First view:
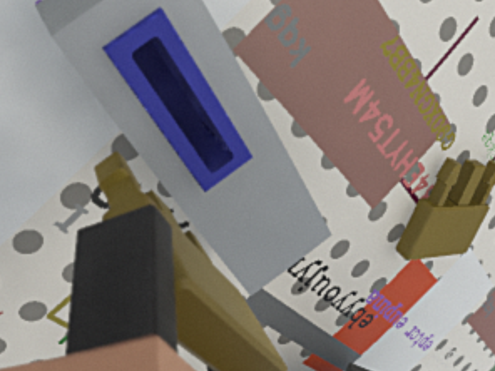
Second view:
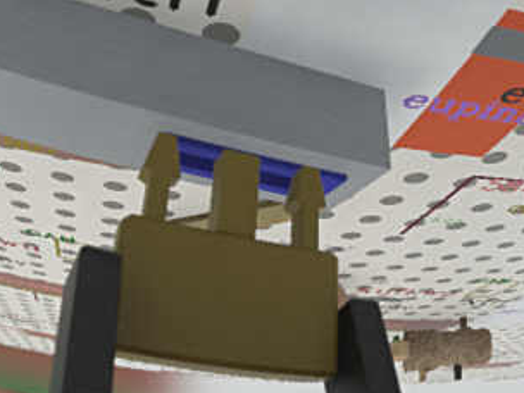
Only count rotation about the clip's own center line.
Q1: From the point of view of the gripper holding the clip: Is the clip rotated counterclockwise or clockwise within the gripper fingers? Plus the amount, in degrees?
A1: 3.9° counterclockwise

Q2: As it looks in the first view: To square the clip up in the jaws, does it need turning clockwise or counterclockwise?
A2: clockwise

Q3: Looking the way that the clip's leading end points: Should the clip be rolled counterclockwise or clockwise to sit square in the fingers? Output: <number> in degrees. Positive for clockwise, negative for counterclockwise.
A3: 3.9

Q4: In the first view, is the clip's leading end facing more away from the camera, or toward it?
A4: away

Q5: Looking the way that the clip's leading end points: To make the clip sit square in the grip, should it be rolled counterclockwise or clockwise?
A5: clockwise

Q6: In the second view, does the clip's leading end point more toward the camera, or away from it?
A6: away
